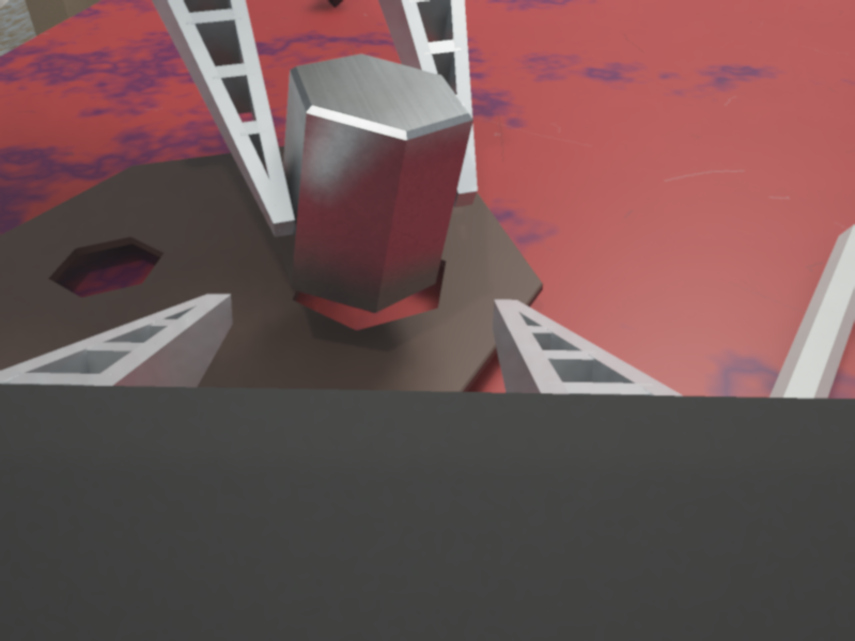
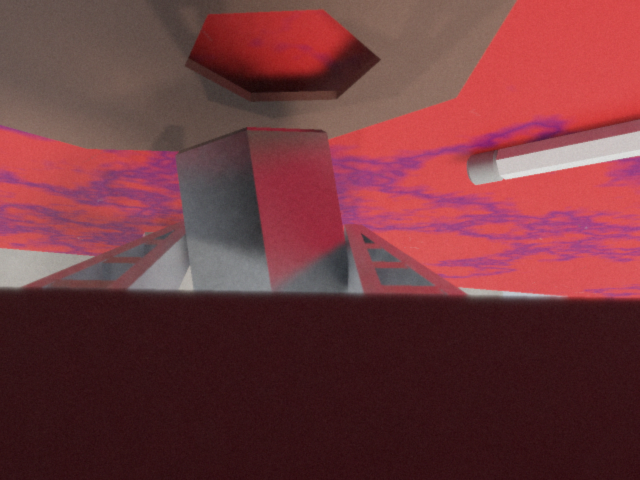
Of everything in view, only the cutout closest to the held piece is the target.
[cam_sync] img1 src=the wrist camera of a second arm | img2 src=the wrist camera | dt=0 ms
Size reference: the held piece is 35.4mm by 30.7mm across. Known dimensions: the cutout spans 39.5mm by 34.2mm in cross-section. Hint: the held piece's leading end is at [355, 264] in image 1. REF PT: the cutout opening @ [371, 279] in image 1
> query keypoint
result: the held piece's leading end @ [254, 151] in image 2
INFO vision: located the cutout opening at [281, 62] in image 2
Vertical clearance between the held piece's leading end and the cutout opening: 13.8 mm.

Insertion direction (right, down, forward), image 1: [0.01, 0.79, 0.61]
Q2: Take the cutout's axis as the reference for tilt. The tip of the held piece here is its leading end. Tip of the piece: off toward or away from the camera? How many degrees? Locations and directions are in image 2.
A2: Toward, 4°
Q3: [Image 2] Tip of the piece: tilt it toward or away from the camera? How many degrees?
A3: Away, 4°
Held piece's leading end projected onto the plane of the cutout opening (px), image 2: [257, 91]
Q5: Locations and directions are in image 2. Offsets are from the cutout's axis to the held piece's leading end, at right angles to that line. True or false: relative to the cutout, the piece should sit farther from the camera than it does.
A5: False
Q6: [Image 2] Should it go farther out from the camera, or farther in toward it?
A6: Farther in toward the camera, 13.5 mm.
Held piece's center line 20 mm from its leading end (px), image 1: [367, 183]
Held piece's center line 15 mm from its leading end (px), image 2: [265, 218]
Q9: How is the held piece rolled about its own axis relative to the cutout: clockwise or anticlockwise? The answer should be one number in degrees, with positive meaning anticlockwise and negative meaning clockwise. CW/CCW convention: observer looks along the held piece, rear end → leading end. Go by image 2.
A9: +24
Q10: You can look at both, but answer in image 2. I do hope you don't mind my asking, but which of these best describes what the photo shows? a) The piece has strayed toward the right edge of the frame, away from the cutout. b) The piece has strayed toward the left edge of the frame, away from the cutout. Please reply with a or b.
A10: b
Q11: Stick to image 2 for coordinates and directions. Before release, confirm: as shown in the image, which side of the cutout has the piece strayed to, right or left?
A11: Left
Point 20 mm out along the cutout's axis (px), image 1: [366, 206]
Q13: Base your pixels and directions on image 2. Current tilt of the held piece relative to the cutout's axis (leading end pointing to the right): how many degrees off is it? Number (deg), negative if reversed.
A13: -11
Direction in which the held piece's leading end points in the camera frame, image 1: [-0.18, 0.76, 0.62]
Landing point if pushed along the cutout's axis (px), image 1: [360, 315]
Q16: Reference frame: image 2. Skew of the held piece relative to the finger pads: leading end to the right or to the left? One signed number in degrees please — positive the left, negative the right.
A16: +10
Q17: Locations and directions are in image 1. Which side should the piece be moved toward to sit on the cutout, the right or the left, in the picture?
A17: right
